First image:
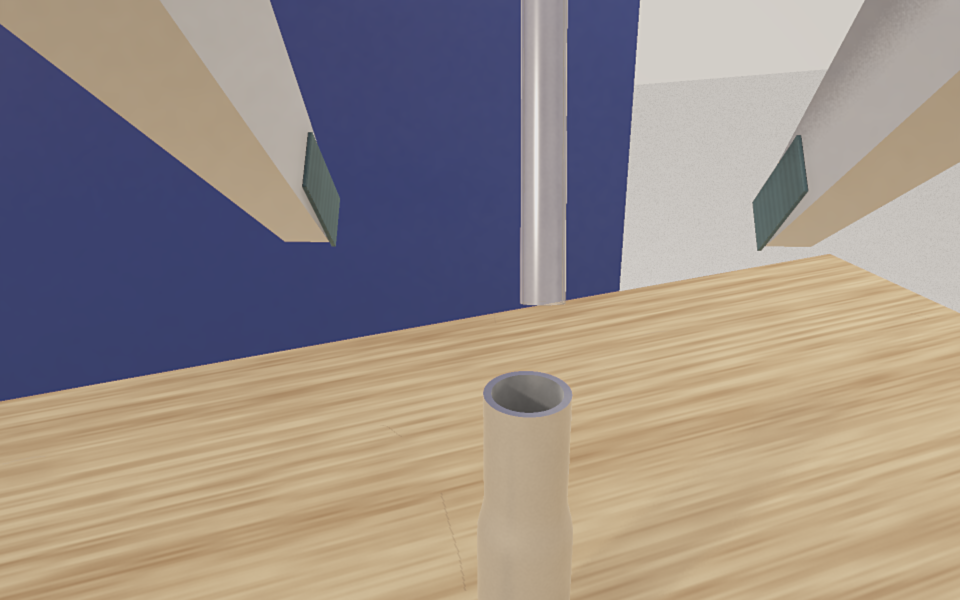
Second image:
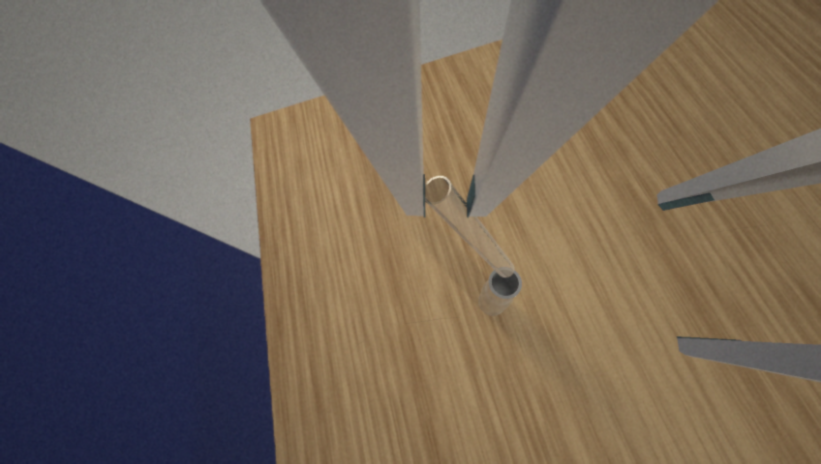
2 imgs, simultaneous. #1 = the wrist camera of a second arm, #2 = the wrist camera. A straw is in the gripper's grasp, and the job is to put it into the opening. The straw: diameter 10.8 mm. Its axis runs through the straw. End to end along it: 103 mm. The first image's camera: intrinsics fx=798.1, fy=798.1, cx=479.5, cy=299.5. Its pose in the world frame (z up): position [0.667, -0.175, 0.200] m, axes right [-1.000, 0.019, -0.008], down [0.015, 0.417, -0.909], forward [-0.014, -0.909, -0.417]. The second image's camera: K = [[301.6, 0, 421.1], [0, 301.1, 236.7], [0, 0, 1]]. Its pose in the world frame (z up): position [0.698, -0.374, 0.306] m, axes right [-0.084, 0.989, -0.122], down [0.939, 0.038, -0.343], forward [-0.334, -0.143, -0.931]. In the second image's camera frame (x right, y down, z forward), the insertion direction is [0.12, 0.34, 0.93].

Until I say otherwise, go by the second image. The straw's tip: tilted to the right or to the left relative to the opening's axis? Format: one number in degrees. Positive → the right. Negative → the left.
20

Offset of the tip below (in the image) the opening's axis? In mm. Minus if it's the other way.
-3.8

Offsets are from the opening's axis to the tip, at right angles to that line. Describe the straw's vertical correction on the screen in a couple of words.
Move it down

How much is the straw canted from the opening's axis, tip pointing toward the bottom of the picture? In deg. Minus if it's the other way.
2

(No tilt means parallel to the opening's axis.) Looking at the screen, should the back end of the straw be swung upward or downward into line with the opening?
downward
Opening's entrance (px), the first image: (527, 393)
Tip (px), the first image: (543, 303)
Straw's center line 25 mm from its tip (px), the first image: (543, 198)
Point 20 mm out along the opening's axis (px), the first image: (528, 321)
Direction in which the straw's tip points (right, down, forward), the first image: [0.00, 1.00, 0.08]
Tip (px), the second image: (505, 268)
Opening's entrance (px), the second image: (505, 282)
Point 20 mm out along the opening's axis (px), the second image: (509, 276)
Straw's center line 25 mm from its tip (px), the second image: (495, 257)
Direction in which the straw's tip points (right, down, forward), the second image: [0.46, 0.35, 0.82]
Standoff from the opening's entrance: 23.3 mm
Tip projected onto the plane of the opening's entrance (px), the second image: (501, 277)
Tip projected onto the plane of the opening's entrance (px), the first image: (540, 387)

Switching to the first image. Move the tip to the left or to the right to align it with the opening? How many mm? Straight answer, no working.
Left, 3.3 mm

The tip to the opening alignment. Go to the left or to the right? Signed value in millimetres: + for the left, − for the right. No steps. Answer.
3.3
